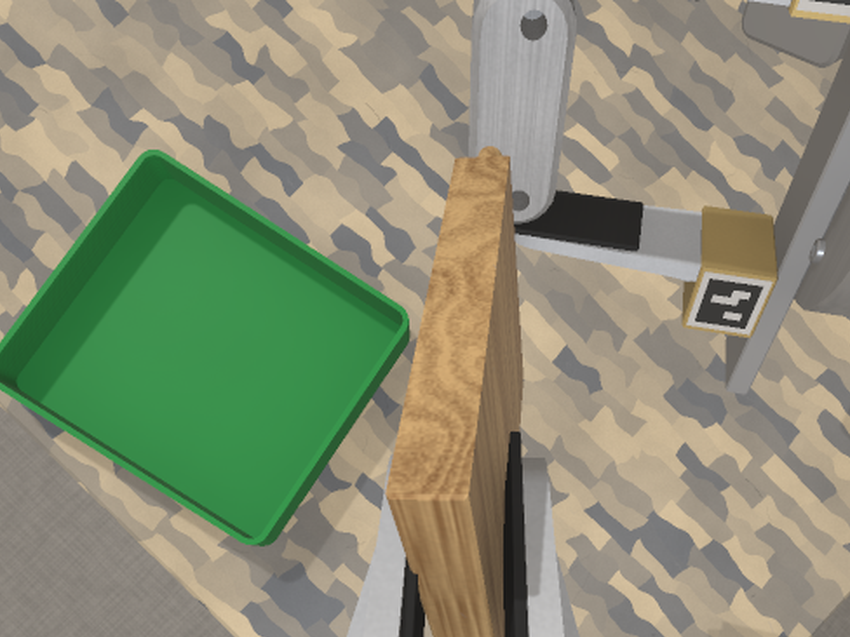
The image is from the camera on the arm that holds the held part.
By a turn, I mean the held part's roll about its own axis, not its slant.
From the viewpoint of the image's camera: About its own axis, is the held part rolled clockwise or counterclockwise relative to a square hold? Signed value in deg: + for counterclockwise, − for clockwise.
+7.2
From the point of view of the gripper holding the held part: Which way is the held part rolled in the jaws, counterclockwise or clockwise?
Counterclockwise
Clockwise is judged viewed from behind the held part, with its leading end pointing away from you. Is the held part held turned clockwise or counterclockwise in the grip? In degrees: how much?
Counterclockwise, 7.2°
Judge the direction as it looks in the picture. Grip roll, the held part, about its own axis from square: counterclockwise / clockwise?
Counterclockwise
